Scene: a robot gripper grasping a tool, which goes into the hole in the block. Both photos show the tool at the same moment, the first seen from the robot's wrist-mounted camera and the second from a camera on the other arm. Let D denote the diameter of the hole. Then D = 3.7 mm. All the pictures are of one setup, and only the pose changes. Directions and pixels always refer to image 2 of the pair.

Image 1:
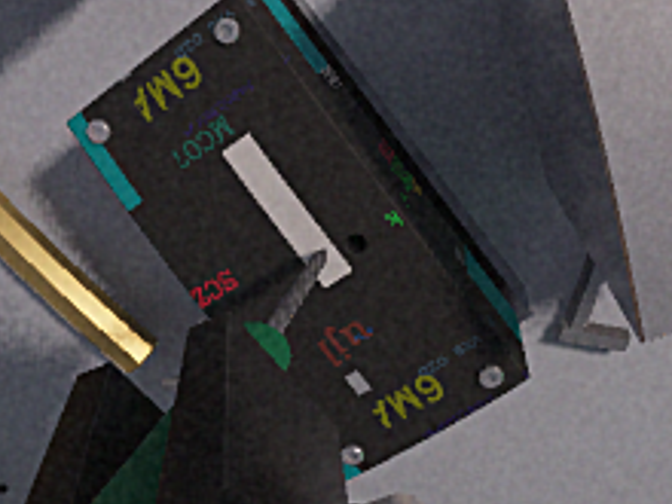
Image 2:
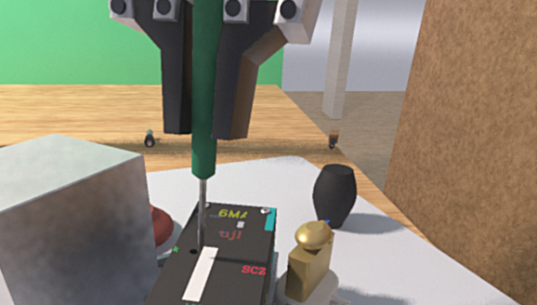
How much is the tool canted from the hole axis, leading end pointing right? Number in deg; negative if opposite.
-5
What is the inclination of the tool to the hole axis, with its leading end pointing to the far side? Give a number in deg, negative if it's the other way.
2
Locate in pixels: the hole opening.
[194, 251]
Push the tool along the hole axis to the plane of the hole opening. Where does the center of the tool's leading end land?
[201, 256]

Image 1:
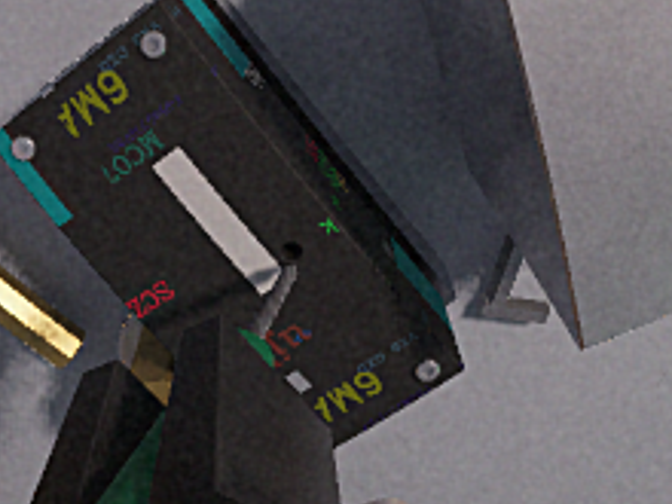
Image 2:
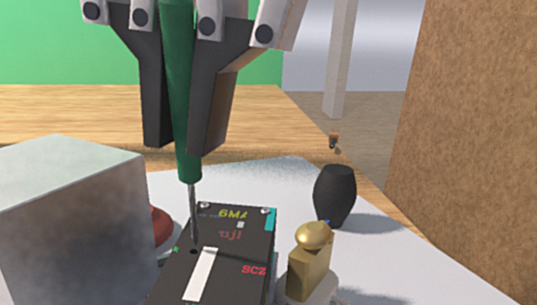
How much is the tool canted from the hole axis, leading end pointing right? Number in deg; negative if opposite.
0
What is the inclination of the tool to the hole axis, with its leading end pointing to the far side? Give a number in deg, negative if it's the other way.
10
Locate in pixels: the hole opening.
[194, 251]
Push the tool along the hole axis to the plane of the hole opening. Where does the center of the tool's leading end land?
[196, 249]

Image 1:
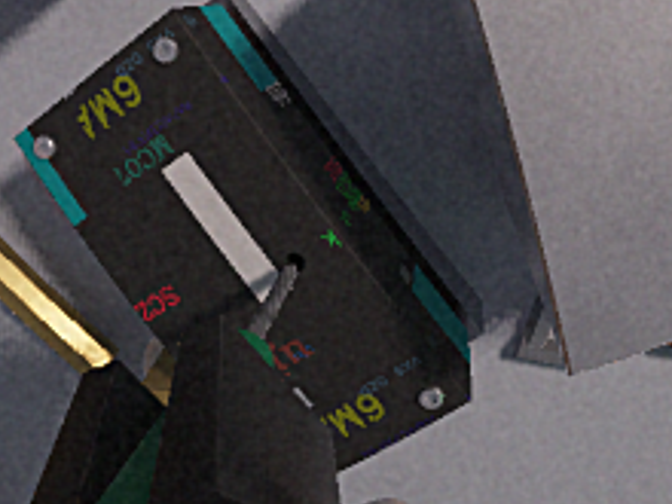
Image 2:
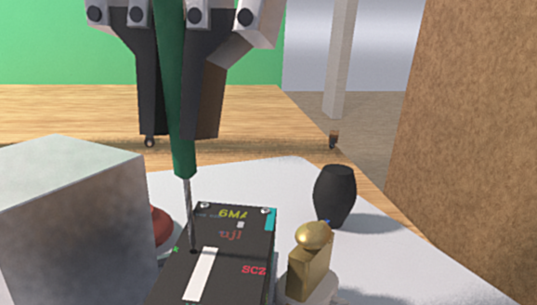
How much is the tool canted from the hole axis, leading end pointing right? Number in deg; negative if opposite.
0
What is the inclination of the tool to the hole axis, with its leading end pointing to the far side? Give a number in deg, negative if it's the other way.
0
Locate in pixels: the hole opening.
[194, 251]
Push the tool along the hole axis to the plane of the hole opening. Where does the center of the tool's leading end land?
[193, 251]
